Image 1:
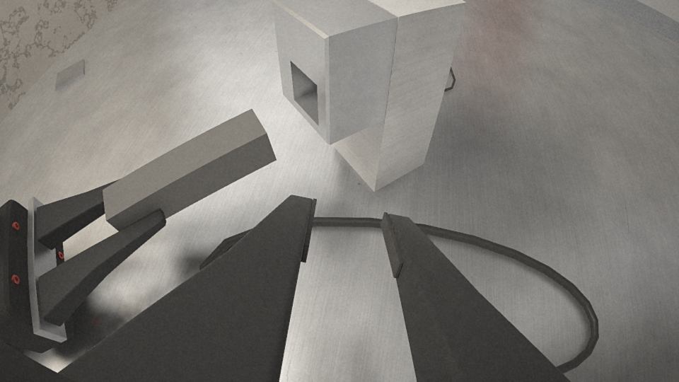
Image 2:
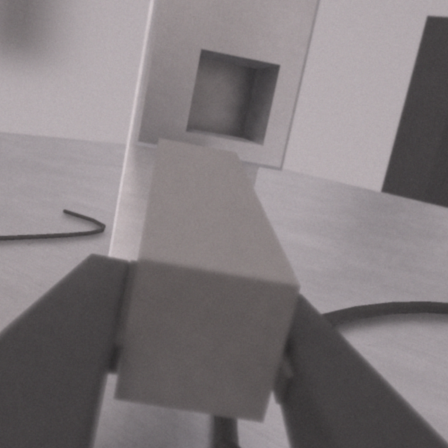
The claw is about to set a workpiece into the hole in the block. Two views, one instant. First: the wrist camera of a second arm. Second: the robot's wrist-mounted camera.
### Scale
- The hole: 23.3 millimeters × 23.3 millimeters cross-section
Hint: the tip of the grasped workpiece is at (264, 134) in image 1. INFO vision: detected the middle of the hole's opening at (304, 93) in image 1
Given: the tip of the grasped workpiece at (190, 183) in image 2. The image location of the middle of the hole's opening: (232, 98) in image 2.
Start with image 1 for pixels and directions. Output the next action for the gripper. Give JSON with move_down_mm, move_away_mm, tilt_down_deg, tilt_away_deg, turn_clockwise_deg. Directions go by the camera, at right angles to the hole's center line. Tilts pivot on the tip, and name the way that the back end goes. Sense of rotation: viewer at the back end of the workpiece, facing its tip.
{"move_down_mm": -10.4, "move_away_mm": -23.7, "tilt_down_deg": -2, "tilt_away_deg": -7, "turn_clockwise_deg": 0}
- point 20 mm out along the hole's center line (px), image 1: (264, 109)
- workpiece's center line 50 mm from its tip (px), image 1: (176, 180)
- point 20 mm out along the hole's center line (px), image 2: (246, 99)
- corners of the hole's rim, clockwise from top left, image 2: (201, 48), (280, 64), (263, 145), (185, 131)
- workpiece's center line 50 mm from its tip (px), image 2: (195, 246)
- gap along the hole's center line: 19.1 mm
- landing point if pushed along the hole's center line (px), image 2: (183, 173)
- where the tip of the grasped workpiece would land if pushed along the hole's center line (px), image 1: (297, 119)
